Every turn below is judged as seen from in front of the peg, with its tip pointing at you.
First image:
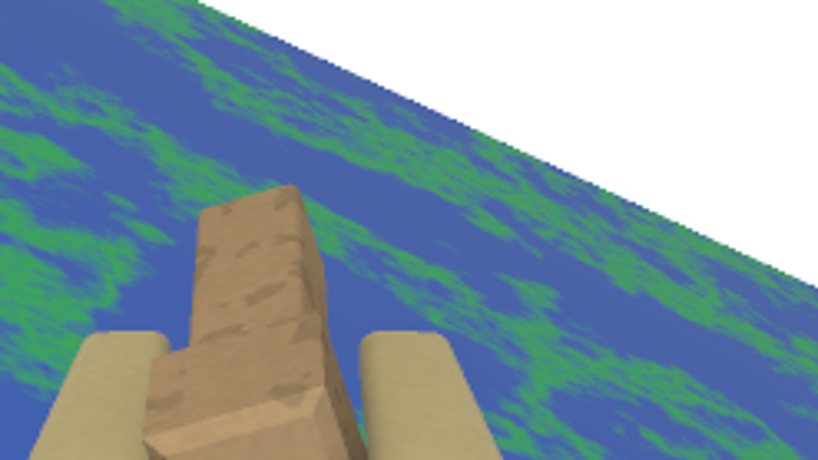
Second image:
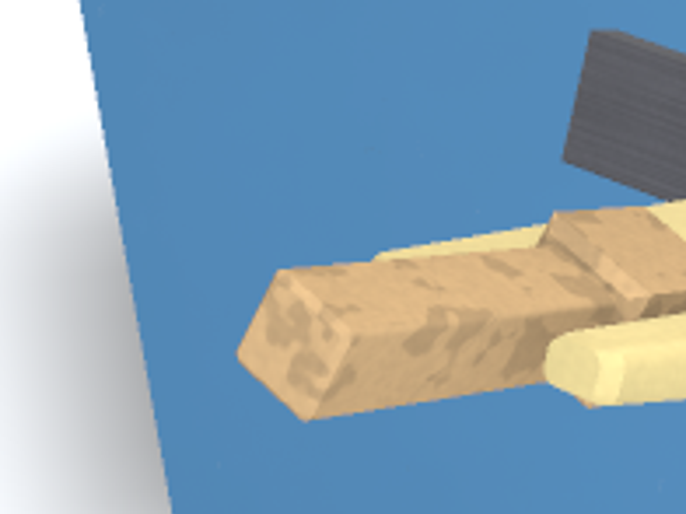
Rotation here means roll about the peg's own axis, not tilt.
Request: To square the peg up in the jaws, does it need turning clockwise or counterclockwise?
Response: Counterclockwise
